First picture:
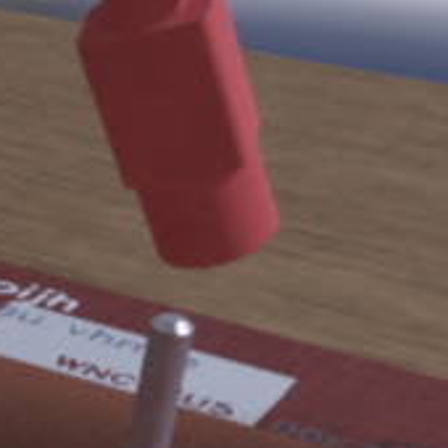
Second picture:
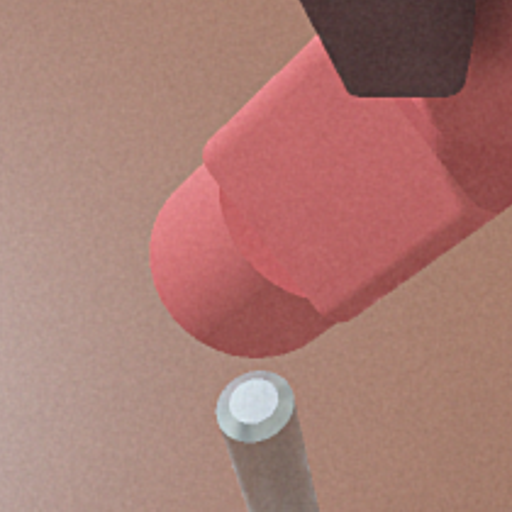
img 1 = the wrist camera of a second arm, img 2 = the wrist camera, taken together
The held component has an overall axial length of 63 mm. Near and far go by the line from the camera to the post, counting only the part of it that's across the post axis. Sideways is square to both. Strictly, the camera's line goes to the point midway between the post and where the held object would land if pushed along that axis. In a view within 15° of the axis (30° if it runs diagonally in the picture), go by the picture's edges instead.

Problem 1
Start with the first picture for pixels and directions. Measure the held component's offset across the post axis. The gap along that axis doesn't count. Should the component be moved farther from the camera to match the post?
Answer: Yes
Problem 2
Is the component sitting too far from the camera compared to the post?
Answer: No
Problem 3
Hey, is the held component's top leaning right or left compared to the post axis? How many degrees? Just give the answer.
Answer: 24 deg left
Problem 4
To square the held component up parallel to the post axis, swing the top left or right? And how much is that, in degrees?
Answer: 24 deg right
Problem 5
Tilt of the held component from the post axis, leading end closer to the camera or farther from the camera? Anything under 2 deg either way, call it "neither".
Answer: farther
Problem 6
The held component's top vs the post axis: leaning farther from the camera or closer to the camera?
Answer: closer
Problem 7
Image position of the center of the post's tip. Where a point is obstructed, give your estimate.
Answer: [173, 318]
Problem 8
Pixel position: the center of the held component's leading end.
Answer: [216, 234]
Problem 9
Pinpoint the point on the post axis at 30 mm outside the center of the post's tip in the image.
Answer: [217, 104]
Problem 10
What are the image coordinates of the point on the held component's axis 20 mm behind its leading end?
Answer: [175, 104]
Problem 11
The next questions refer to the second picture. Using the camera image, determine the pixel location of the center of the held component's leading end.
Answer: [252, 259]
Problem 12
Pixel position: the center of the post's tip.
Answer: [253, 401]
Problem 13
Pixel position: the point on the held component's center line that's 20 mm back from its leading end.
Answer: [375, 157]
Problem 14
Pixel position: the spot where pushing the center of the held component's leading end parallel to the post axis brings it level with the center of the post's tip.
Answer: [269, 333]
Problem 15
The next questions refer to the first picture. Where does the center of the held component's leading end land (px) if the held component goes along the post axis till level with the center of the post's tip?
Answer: [195, 334]
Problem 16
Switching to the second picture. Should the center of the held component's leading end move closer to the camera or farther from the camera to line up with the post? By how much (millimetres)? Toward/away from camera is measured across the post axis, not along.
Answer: 5.3 mm closer
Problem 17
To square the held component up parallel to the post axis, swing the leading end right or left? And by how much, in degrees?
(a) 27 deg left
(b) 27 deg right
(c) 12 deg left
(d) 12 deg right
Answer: b
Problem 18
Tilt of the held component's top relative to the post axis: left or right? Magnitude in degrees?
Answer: 27 deg right
